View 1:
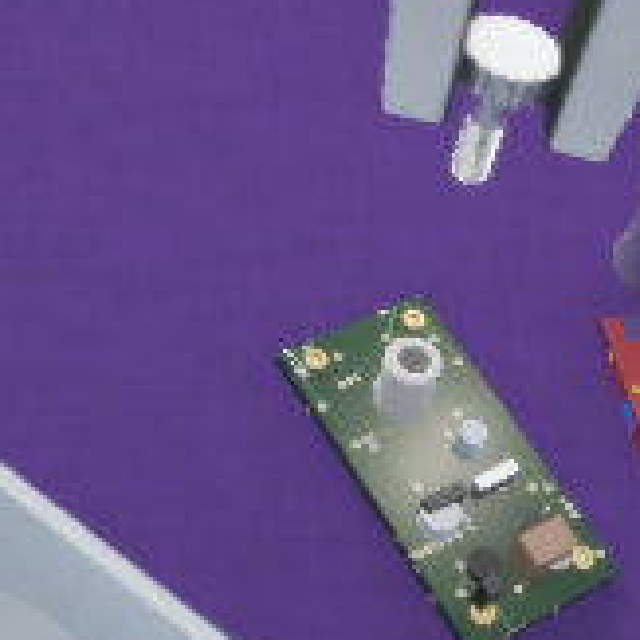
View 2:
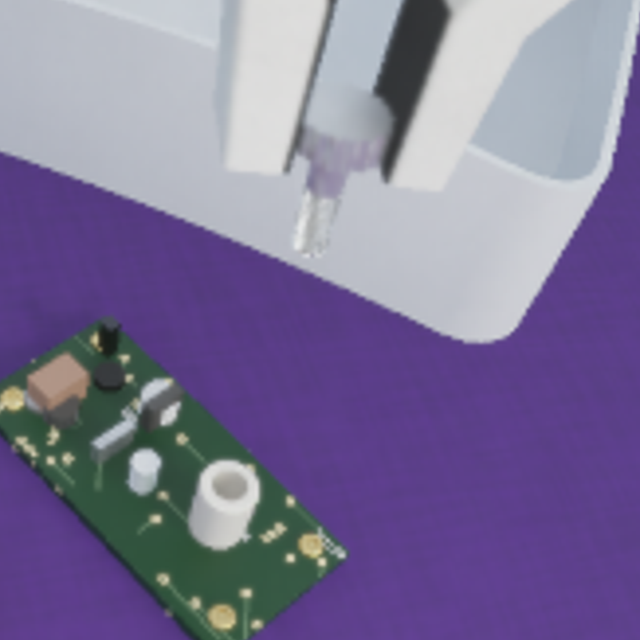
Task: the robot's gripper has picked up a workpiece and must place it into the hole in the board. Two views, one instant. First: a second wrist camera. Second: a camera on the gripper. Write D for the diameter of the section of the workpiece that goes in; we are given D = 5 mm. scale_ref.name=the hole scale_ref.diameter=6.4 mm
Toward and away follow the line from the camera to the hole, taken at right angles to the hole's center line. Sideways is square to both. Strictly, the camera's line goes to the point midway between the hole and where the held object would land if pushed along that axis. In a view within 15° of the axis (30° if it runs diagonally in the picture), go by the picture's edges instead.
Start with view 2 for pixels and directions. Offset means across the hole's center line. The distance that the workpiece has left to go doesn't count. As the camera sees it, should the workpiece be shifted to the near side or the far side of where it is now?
the near side
